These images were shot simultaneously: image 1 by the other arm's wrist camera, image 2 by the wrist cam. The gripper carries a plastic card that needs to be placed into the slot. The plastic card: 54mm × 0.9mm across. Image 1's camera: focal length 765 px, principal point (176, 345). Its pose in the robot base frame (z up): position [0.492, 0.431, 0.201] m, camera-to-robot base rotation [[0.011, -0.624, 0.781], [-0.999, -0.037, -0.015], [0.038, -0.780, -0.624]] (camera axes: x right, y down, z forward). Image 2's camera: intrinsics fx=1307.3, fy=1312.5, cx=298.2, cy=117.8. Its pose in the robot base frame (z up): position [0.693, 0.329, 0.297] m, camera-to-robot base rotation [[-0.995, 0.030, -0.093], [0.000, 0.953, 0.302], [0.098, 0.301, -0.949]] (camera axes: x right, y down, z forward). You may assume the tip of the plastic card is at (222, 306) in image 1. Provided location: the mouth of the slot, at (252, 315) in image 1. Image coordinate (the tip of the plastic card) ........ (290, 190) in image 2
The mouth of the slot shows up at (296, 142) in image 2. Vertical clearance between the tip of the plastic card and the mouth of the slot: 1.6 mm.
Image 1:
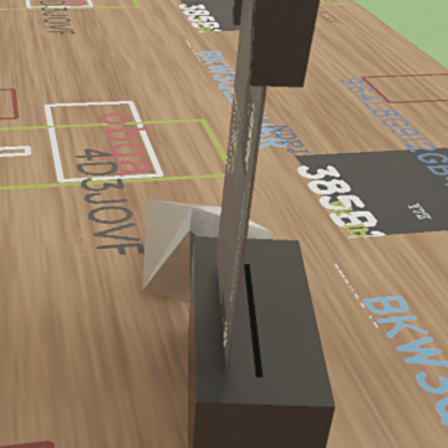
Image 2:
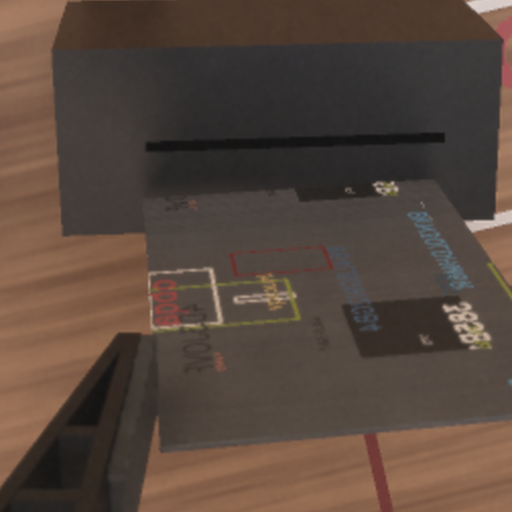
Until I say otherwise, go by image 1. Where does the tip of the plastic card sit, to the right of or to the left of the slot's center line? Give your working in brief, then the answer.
Tip at (222, 306), slot at (252, 315)
Gap along the axis ≈ 1.6 mm
Pushed straight in, it lands at (221, 311)
Its miss has a component of 30.9 px left
Scale that way ≈ 3.45 px/mm
Offset = 30.9 / 3.45 = 9.0 mm
=> Left
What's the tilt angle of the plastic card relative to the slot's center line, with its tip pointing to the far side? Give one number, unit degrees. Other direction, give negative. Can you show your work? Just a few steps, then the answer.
If it were straight, the plastic card would be seen about 55° from end-on
It's seen about 52° from end-on
Its tail end leans 55 - 52 = 3° to the near side, so its tip points to the far side
=> 3
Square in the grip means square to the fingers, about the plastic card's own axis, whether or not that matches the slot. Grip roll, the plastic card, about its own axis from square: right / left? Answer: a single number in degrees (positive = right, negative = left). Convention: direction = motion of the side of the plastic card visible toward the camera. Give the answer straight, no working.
1
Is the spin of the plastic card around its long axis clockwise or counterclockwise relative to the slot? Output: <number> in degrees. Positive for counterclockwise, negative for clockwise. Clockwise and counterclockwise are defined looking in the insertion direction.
1
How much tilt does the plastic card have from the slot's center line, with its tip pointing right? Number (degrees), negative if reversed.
-1
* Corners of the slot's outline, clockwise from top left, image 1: (243, 264), (250, 264), (263, 376), (255, 376)
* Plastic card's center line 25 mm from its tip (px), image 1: (230, 233)
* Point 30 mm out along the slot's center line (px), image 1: (263, 224)
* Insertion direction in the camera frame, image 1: [-0.04, 0.78, 0.62]
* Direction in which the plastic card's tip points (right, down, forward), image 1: [-0.05, 0.75, 0.65]
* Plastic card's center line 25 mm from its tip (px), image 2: (310, 241)
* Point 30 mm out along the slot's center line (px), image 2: (314, 201)
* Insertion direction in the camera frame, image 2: [-0.10, -0.30, 0.95]
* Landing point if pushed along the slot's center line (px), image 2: (289, 187)
